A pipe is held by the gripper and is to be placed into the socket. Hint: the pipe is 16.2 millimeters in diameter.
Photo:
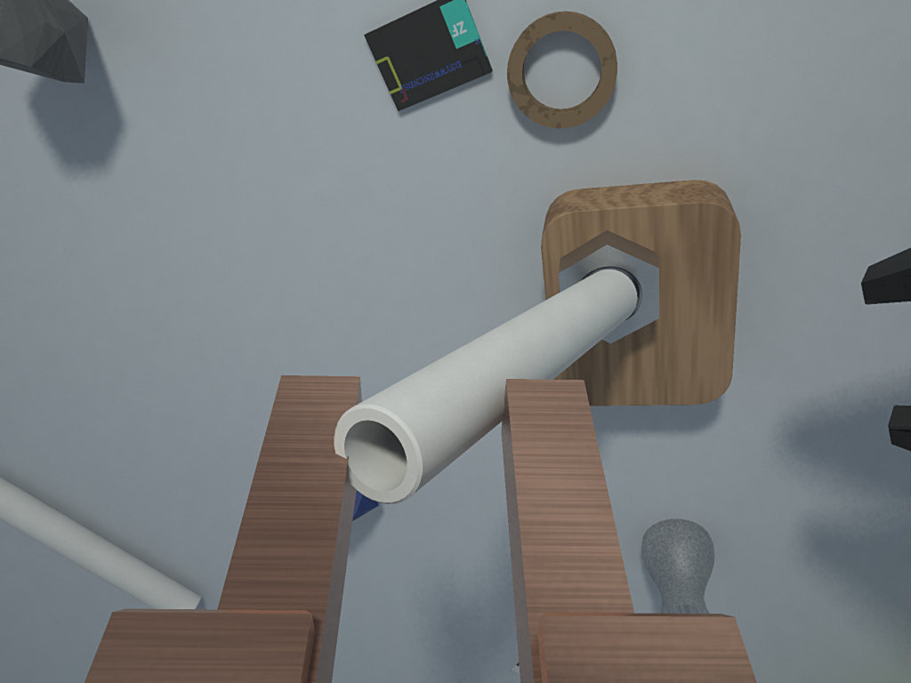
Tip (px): (609, 296)
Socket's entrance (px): (609, 296)
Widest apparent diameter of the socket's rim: 61 px
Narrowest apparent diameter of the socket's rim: 53 px
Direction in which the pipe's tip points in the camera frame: [0.48, -0.25, 0.84]
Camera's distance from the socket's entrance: 21.8 cm
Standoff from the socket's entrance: 3 mm
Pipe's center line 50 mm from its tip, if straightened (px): (610, 396)
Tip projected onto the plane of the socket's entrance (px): (609, 291)
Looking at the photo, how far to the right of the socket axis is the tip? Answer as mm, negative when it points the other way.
0
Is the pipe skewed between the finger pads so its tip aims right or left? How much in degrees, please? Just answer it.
Right, 29 degrees
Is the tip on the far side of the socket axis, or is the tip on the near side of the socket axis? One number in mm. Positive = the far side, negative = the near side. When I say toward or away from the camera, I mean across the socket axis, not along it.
-2
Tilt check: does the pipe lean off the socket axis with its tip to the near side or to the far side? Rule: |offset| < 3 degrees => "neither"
Far side
